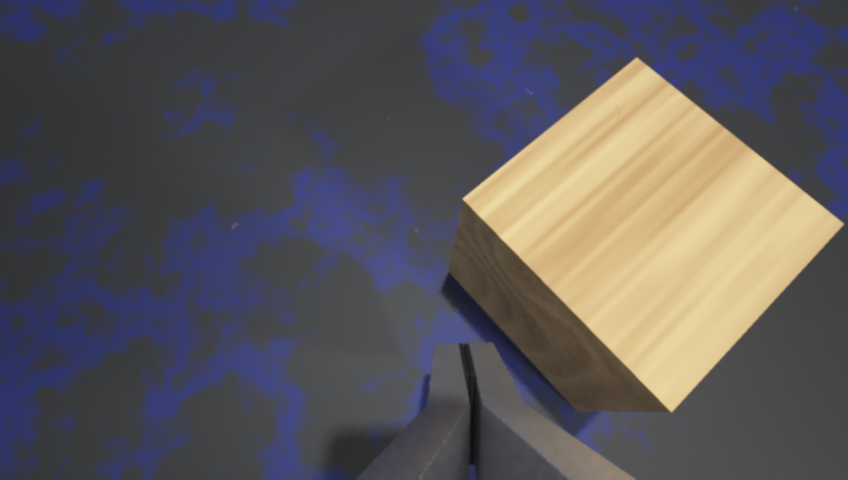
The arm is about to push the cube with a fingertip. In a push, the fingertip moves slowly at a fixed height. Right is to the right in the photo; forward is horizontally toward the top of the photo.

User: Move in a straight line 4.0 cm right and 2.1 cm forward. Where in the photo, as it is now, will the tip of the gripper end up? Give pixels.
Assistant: [620, 298]

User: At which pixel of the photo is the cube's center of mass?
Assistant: [603, 252]

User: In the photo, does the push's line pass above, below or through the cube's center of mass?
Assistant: Below it

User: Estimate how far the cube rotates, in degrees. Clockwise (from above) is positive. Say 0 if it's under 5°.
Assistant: -20
